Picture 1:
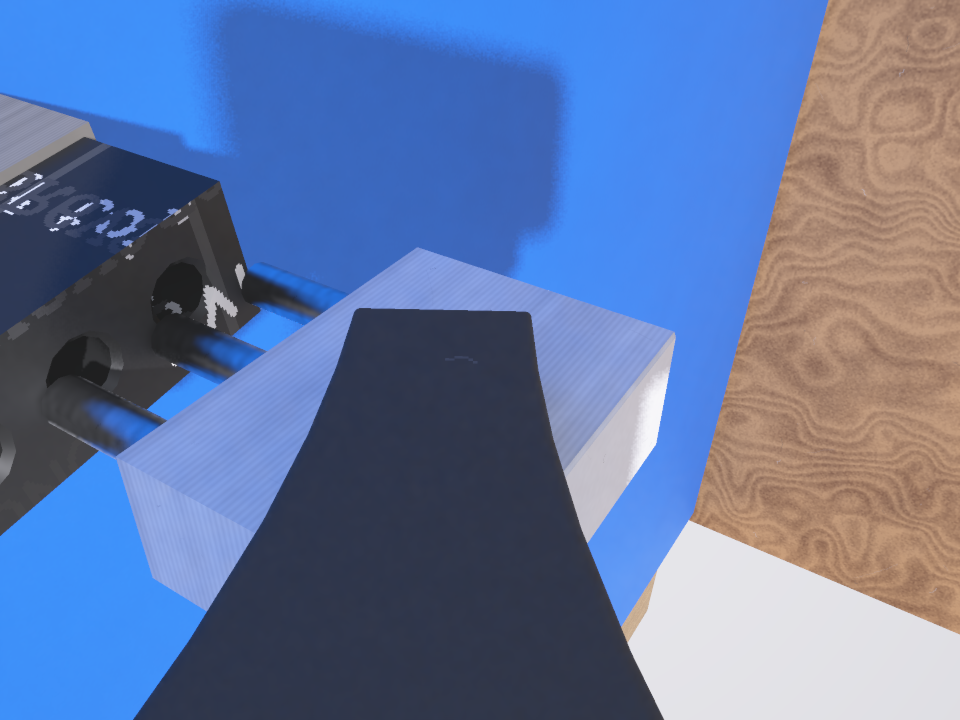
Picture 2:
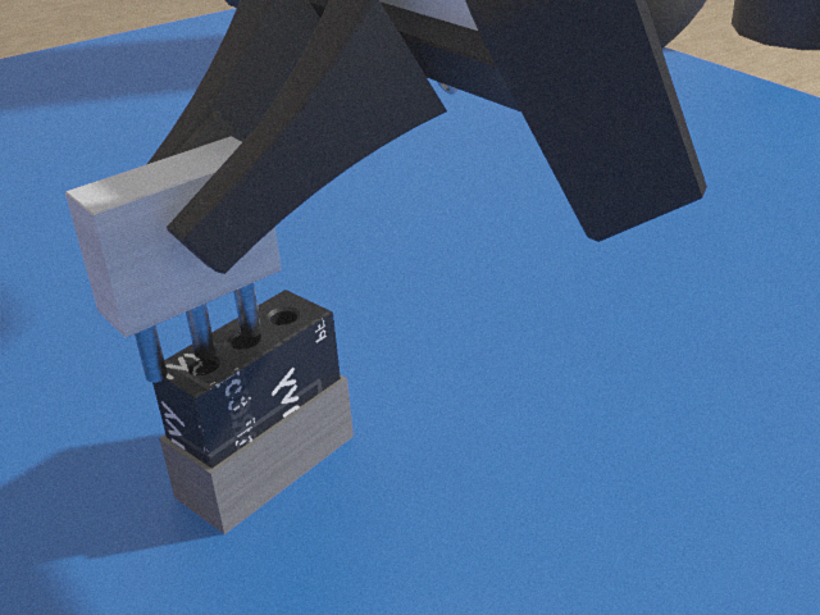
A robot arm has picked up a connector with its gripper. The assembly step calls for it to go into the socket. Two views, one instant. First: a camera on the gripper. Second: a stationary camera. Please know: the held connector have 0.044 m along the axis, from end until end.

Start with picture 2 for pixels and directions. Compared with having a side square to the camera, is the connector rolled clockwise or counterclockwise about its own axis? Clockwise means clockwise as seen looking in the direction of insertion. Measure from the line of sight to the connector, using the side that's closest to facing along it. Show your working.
Across its tip, its midline runs from (147,379) to (259,328)
Square to the camera, that would run from (140,366) to (268,339)
So it's rolled about 23° counterclockwise
Final answer: counterclockwise
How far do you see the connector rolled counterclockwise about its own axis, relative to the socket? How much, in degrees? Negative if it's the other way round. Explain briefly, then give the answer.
Across its tip, its midline runs from (147,379) to (259,328)
Matched to the socket, that would run from (153,384) to (253,324)
So it's rolled about 9° clockwise
Final answer: -9
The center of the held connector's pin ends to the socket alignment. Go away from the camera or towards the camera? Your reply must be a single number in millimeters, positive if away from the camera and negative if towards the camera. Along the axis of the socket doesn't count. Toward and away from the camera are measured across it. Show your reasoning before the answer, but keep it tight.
Picture 2: tip at (205,353), socket at (244,339)
Picture 1: tip at (170,335), socket at (86,372)
Let g be the gap along the axis, d the offset away from picture 2's camera, and s the offset to the right in picture 2
s ≈ -9.0 mm
In picture 2 it looks -1.5 mm out along the axis: 0.83 g + 0.56 d + 0.01 s = -1.5
In picture 1 it looks -6.8 mm across the axis (down is positive): 0.87 d + 0.49 s = -6.8
Solving: g = 0.2 mm, d = -2.7 mm
Final answer: 2.7
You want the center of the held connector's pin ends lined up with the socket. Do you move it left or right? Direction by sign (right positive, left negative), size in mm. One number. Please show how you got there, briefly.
Tip at (205,353), socket at (244,339)
Gap along the axis ≈ 0.2 mm
Pushed straight in, it lands at (205,353)
Its miss has a component of 40.9 px left
Scale that way ≈ 4.52 px/mm
Offset = 40.9 / 4.52 = 9.0 mm
Final answer: 9.0
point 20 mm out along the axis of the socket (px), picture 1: (250,454)
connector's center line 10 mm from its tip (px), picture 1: (246,369)
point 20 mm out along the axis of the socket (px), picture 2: (230,263)
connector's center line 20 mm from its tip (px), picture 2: (189,276)
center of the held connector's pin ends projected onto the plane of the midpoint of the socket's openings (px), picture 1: (169,335)
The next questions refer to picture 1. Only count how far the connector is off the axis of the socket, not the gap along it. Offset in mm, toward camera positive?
-6.9 mm
